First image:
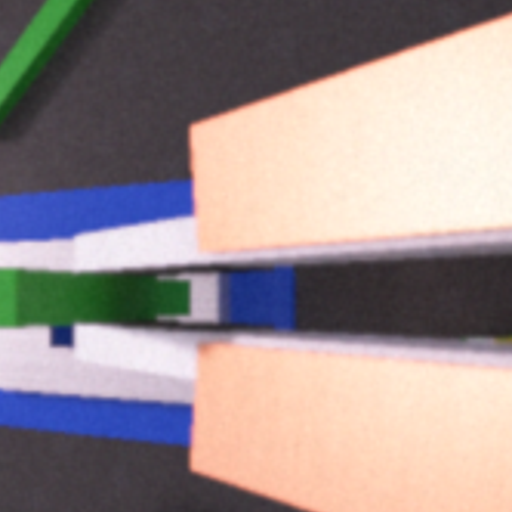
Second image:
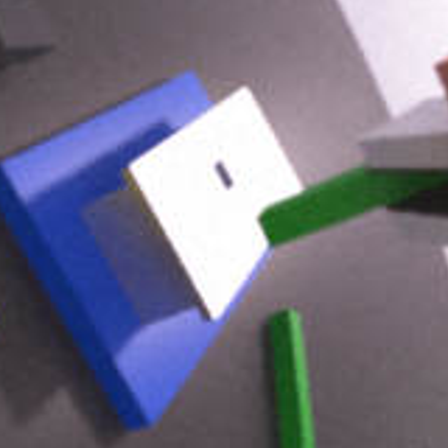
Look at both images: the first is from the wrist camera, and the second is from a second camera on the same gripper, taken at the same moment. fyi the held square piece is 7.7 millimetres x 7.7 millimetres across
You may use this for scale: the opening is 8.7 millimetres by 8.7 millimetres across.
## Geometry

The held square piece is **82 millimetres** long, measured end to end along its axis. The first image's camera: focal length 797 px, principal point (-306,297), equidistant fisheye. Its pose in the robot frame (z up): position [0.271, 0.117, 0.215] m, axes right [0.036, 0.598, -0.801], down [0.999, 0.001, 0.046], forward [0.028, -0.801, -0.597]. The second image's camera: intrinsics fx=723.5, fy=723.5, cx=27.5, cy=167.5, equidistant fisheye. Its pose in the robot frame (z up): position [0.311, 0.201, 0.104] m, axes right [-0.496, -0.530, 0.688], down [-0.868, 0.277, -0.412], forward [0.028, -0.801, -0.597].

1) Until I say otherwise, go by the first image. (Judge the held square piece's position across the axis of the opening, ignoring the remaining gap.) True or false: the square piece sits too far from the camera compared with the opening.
False
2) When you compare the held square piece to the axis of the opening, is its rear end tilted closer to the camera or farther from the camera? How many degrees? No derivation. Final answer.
2.3° closer
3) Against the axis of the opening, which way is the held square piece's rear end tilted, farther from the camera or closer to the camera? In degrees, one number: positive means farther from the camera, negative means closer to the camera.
-2.3
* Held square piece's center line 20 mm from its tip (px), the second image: (349,194)
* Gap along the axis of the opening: 19.0 mm
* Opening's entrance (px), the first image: (63,331)
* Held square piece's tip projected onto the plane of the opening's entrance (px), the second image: (194,258)
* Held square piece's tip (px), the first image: (174,297)
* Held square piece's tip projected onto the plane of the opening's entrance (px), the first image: (199,294)
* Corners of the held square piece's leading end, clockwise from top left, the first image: (158,279), (190,279), (190,316), (158,315)
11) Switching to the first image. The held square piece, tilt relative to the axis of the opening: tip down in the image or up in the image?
Down
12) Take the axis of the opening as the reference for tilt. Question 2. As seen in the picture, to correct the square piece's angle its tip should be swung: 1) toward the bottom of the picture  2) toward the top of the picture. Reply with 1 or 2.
2
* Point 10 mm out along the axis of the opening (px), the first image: (46,334)
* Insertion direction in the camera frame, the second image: [-0.69, 0.41, 0.60]
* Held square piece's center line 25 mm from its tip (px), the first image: (137,297)
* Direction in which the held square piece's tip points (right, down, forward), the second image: [-0.69, 0.36, 0.62]
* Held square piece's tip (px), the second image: (265,227)
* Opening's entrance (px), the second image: (224,175)
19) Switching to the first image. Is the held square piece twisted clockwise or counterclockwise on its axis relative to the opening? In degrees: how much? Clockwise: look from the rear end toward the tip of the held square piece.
Unclear from this view: somewhere between 10.0° clockwise and 18.0° counterclockwise. A closer look or another angle would help.
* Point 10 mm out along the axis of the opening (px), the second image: (255,159)
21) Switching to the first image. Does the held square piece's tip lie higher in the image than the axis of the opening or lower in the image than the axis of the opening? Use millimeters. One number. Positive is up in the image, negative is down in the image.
+3.2
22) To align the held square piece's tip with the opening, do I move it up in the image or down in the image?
Down
